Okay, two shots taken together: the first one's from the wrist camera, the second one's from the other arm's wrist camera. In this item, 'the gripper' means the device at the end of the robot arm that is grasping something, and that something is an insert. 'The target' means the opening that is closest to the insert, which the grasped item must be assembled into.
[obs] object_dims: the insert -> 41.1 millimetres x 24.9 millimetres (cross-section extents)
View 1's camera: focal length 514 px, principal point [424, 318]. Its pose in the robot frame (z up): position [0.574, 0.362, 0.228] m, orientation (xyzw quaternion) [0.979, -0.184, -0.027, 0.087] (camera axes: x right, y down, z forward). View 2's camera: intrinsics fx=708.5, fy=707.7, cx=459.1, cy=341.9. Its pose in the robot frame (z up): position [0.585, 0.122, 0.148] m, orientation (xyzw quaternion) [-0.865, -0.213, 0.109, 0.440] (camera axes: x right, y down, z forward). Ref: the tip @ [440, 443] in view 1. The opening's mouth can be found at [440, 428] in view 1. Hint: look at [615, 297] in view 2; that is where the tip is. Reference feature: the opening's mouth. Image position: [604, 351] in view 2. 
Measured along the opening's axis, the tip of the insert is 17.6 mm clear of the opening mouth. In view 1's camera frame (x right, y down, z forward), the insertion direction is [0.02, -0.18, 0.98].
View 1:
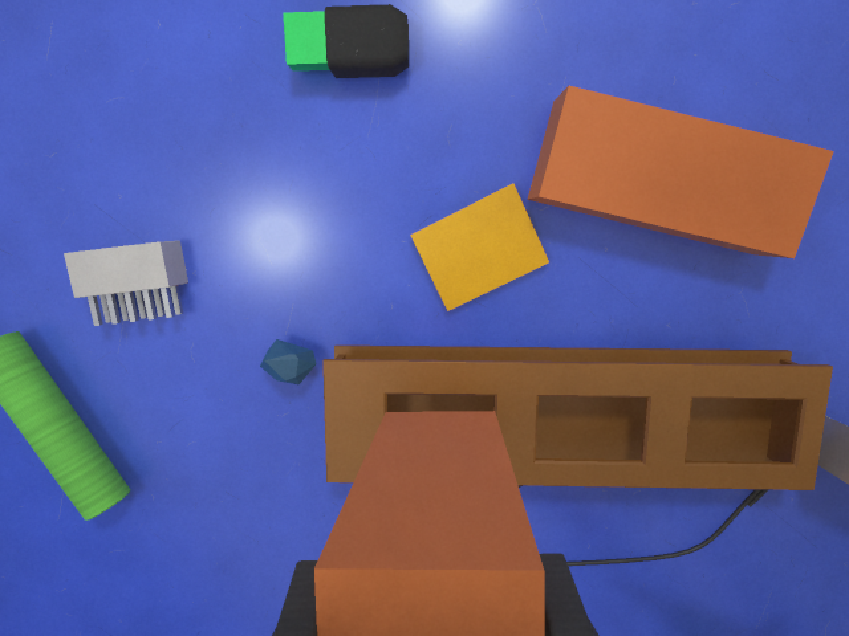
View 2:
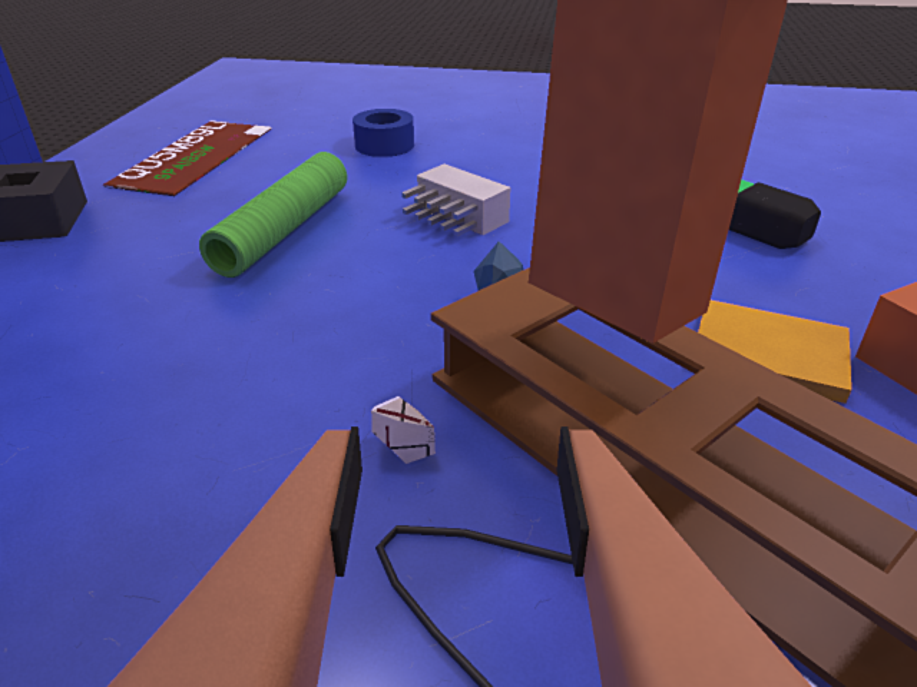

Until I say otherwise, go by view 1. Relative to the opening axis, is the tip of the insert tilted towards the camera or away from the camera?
Away
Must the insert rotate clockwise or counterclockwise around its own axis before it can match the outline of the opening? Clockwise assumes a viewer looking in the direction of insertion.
Clockwise
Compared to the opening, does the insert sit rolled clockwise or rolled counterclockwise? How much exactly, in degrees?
Counterclockwise, 2°
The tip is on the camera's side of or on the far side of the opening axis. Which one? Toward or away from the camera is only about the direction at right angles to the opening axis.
Camera's side
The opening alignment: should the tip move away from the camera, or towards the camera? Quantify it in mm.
Away, 1.1 mm
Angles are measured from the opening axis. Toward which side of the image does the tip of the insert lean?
Right
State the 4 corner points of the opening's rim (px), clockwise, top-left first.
[386, 395], [495, 396], [493, 460], [386, 459]
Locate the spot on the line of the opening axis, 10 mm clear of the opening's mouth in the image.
[440, 438]
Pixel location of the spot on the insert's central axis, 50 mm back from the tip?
[437, 503]
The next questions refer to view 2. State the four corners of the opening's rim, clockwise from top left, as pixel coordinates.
[514, 335], [579, 301], [700, 367], [636, 411]
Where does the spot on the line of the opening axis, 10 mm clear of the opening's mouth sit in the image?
[609, 322]
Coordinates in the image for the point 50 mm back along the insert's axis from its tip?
[648, 108]
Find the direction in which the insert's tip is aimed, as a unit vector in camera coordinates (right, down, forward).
[-0.04, 0.85, 0.52]
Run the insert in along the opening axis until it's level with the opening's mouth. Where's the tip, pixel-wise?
[607, 349]
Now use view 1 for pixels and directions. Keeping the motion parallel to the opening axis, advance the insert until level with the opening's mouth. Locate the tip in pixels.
[440, 425]
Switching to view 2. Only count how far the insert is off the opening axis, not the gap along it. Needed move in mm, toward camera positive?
0.9 mm
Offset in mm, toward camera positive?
-0.9 mm
